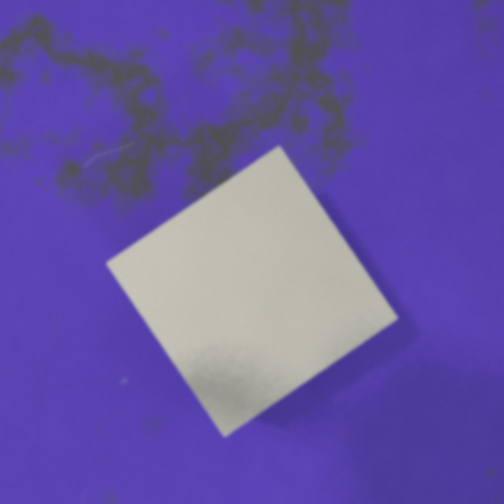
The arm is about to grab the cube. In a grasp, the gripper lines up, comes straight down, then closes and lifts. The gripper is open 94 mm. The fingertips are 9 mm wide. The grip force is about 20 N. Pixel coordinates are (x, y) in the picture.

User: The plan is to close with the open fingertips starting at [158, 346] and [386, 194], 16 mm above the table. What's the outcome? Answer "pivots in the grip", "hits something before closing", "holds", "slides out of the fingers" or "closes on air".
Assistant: holds
